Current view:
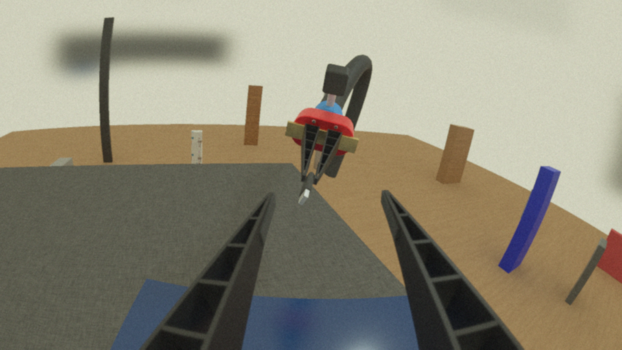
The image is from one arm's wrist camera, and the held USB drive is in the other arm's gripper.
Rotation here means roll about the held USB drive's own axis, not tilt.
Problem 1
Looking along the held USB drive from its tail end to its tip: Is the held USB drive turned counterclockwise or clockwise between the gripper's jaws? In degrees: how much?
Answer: 18° counterclockwise
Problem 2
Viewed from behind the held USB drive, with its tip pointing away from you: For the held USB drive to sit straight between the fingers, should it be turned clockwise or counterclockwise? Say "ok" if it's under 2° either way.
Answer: Clockwise
